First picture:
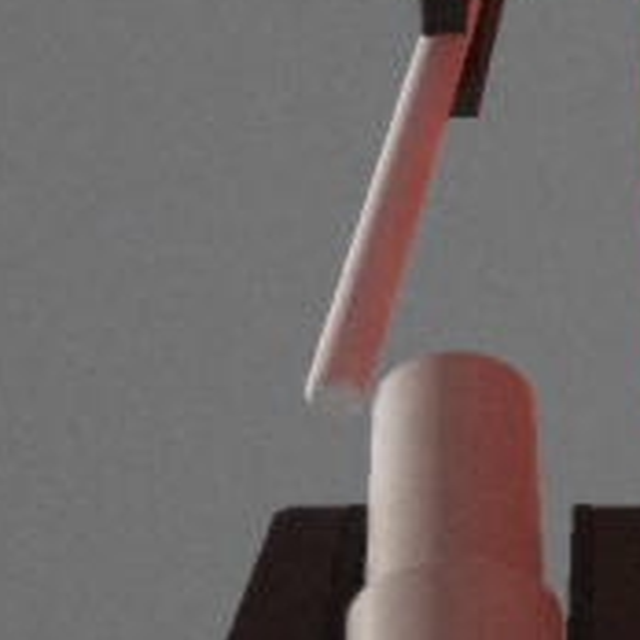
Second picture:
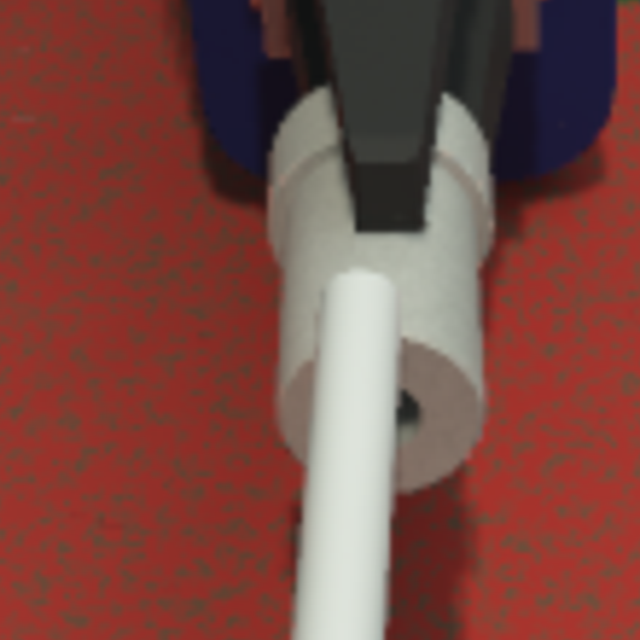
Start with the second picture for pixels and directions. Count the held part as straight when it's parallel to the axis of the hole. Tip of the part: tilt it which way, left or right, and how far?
3° to the left
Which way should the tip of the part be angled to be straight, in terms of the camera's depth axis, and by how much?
Away from the camera, 11°
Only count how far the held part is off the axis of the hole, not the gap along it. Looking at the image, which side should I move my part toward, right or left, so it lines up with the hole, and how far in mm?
Right, 1 mm
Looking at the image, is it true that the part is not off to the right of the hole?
Yes
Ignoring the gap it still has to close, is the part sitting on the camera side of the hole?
Yes
